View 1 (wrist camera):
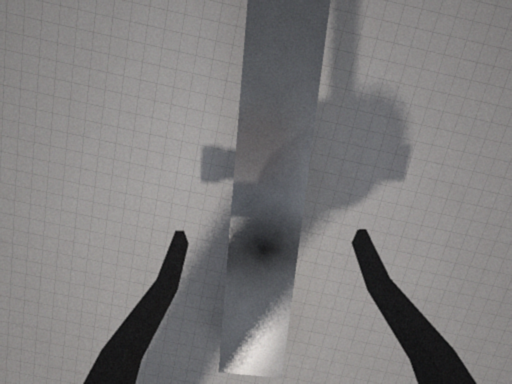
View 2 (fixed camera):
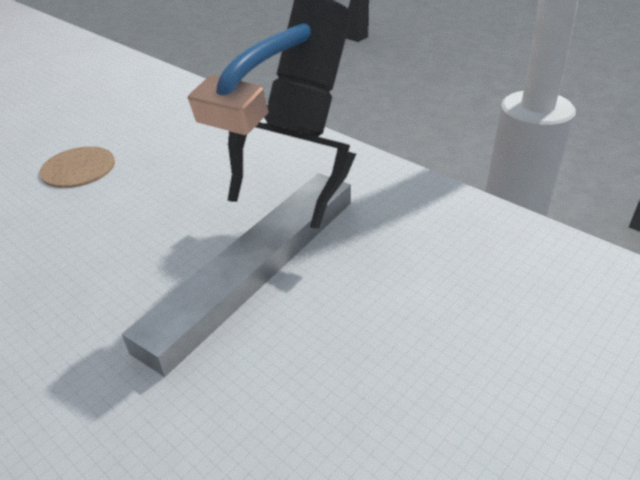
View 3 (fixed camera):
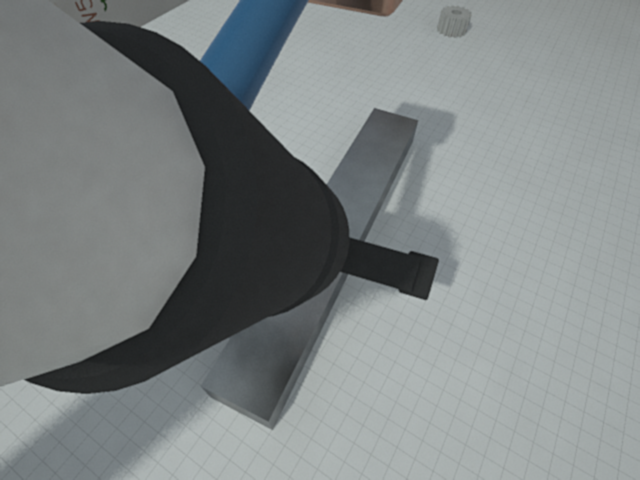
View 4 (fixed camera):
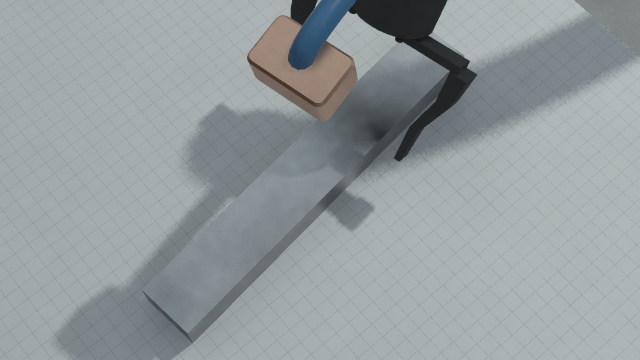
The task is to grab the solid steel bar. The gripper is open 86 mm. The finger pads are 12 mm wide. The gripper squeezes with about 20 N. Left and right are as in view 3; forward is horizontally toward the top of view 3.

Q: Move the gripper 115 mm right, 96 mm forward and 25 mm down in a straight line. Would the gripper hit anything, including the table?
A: Yes
